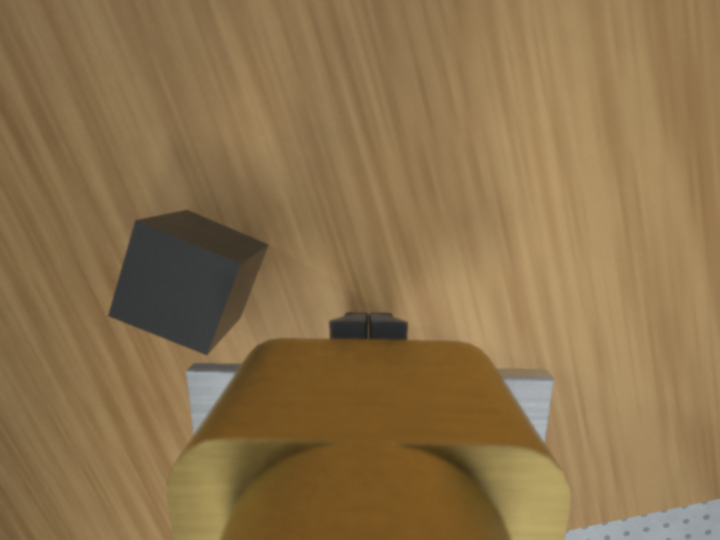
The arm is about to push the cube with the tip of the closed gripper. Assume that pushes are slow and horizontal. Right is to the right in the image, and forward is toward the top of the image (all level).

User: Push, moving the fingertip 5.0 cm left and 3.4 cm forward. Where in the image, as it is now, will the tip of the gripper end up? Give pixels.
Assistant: (240, 254)

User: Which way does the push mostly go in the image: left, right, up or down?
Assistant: left

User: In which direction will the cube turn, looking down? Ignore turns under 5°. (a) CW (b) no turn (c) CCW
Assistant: c
